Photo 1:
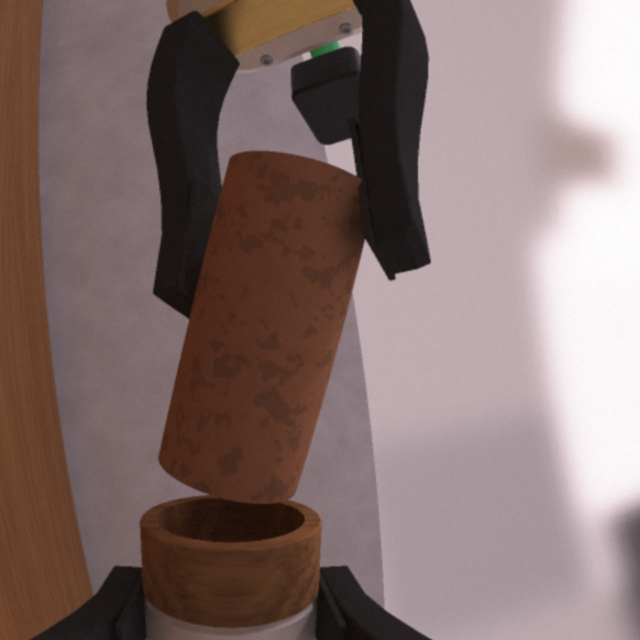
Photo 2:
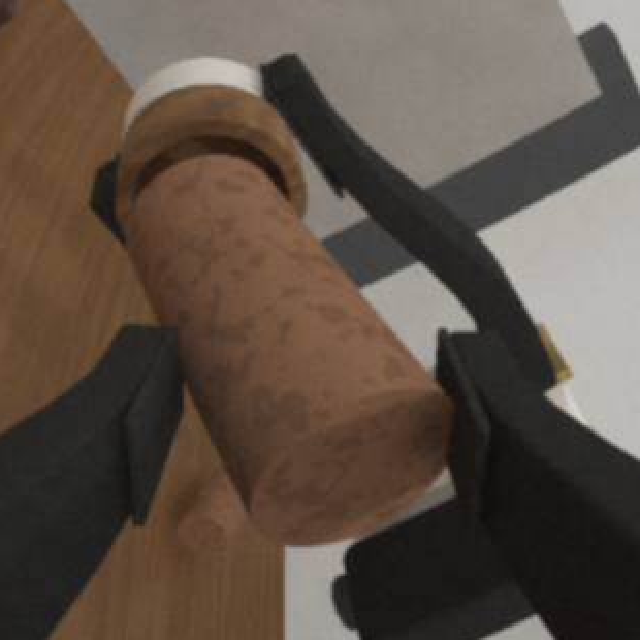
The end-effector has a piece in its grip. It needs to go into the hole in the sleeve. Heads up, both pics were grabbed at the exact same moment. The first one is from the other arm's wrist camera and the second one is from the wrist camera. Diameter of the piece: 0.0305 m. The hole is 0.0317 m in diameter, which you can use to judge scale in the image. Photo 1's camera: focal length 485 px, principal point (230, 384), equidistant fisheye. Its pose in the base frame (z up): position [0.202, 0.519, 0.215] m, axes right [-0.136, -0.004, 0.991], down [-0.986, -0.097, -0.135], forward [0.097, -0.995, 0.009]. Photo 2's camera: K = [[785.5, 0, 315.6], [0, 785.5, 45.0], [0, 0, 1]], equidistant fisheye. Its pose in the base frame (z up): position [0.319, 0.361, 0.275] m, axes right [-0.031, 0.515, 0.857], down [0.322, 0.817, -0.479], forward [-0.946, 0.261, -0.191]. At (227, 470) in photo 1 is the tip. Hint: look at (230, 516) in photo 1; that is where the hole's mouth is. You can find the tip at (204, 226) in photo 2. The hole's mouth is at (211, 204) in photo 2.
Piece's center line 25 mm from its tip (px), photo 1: (256, 358)
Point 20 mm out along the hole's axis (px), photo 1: (230, 424)
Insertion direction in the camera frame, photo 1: [0.00, 1.00, 0.03]
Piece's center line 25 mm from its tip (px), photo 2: (251, 305)
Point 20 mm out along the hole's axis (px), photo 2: (215, 264)
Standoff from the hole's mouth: 9.8 mm
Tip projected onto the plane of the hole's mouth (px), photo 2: (202, 199)
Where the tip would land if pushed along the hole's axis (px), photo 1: (228, 513)

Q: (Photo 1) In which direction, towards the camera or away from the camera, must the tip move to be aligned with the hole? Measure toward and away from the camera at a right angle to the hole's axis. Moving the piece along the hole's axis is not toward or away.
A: Towards

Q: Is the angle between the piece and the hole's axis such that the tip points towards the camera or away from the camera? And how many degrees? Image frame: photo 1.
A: 9 deg away

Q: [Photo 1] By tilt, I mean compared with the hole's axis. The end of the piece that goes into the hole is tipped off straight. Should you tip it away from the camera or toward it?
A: toward

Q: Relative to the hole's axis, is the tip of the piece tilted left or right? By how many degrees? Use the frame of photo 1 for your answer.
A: 14 deg left

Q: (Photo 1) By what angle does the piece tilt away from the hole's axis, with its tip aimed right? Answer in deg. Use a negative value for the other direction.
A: -14

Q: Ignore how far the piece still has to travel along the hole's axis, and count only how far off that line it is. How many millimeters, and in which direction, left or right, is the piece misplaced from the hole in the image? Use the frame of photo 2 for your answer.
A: 1.6 mm, left

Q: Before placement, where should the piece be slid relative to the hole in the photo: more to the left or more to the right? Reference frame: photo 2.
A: It should be slid more to the right.
